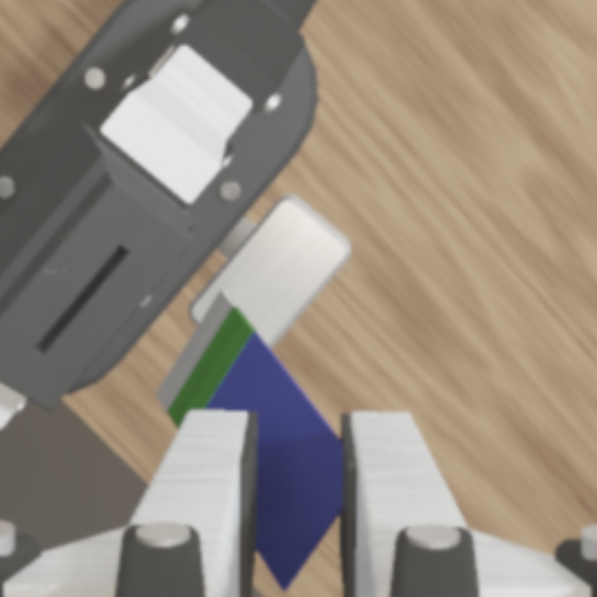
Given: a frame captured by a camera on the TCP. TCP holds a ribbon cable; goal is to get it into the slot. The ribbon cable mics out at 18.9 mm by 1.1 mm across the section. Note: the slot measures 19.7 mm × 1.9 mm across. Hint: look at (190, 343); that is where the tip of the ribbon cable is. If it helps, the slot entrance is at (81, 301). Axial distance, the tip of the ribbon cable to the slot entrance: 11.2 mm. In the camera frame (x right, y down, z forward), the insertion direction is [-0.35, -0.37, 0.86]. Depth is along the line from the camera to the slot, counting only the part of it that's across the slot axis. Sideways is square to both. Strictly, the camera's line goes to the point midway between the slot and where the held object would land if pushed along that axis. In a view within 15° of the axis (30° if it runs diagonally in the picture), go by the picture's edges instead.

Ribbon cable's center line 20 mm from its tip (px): (253, 433)
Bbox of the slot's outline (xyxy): [33, 246, 129, 355]
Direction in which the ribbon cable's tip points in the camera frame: [-0.48, -0.53, 0.70]
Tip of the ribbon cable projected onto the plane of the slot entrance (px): (169, 309)
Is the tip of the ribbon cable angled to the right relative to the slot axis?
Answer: No
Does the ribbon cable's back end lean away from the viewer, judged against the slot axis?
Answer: Yes
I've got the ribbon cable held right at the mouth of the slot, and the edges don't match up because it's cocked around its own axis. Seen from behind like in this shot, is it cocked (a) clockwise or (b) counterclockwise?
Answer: b
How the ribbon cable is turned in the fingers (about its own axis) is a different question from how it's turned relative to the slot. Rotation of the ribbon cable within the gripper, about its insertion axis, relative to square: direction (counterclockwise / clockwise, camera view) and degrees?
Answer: clockwise, 35.6°
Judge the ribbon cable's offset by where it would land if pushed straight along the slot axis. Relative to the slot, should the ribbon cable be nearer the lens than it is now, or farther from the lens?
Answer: Nearer
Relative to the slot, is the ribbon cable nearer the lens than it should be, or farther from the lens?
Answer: Farther
